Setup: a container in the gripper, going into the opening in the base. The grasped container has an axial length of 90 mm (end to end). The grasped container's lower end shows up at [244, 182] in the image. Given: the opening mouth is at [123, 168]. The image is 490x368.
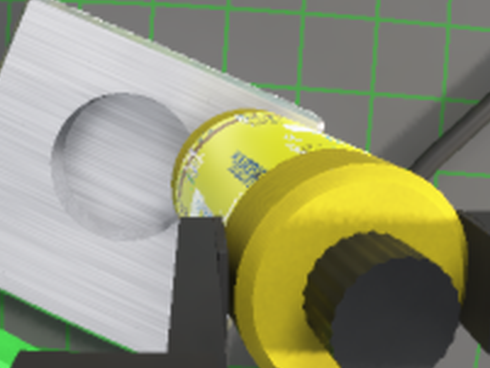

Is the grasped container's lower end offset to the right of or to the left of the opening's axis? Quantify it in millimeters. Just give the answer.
right, 30.9 mm
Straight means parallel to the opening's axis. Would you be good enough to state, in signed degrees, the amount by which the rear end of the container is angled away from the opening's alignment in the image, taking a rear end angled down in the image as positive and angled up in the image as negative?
+2.3°
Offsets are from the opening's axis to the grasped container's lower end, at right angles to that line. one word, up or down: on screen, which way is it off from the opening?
down
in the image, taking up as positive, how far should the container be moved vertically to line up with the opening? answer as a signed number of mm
+1.4 mm
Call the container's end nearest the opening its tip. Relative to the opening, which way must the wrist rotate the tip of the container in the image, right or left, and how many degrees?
Right, 12.2 degrees
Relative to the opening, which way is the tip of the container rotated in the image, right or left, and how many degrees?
Left, 12.2 degrees
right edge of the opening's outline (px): [198, 169]
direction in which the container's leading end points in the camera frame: [-0.14, -0.15, 0.98]
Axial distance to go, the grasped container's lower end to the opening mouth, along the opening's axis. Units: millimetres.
Can't tell exactly when looking along the axis: about 6 to 26 mm. A look from the side would settle it.
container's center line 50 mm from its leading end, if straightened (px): [245, 228]
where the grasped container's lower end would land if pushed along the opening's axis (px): [244, 175]
